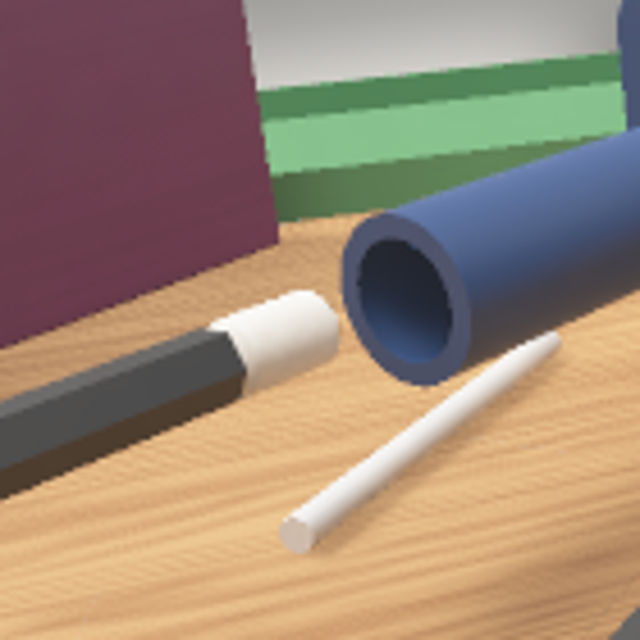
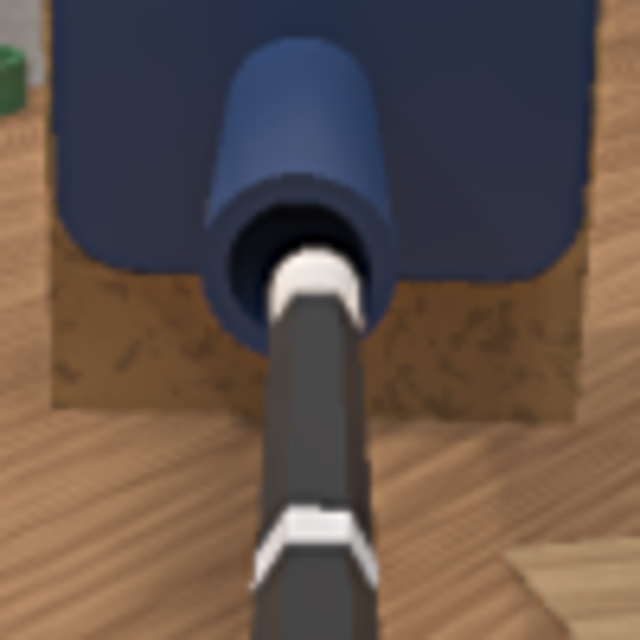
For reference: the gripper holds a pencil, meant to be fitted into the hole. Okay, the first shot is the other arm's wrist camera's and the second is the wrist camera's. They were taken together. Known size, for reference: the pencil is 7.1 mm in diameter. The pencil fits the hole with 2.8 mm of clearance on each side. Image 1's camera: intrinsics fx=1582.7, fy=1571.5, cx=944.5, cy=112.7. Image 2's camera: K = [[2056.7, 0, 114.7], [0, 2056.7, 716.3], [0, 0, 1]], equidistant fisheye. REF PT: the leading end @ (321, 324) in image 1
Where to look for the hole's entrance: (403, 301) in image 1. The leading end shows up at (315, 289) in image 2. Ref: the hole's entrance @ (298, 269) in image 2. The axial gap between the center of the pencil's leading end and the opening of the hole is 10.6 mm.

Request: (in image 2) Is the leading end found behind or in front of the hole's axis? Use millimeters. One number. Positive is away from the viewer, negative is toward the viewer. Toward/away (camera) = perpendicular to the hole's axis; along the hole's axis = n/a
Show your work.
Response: Image 2: leading end at (315, 289), hole at (298, 269)
Image 1: leading end at (321, 324), hole at (403, 301)
Let g be the gap along the axis, d the offset away from image 2's camera, and s the offset to the right in image 2
s ≈ 1.4 mm
In image 2 it looks 1.7 mm out along the axis: 0.29 g + 0.96 d - 0.01 s = 1.7
In image 1 it looks 7.2 mm out along the axis: 0.79 g + 0.22 d - 0.58 s = 7.2
Solving: g = 10.5 mm, d = -1.4 mm
So: -1.4
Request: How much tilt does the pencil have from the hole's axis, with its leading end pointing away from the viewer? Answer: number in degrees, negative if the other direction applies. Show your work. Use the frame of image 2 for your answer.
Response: Leading end at (315, 289)
50 mm back along its center line: (316, 534)
If it were straight, that would be at (316, 534)
The difference has a component of 0.0 px away from the viewer
At about 15.04 px/mm, that's 0.0 / 15.04 = 0.0 mm
Its tail end leans asin(0.0 / 50) = 0° that way
So: 0
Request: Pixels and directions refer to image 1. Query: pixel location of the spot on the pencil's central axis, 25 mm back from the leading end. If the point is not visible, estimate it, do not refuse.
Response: (52, 430)
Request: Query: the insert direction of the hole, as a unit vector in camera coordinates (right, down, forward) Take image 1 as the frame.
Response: [0.49, -0.21, 0.85]
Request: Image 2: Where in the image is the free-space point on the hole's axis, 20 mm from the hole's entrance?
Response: (297, 341)
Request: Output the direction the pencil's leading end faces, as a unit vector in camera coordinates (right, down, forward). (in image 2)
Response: [0.09, -0.49, 0.87]
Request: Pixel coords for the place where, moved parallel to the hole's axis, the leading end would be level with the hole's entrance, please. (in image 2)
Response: (315, 254)
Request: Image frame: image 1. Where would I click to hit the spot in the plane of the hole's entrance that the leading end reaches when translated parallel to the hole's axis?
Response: (412, 288)
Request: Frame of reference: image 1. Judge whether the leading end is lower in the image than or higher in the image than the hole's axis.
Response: Higher
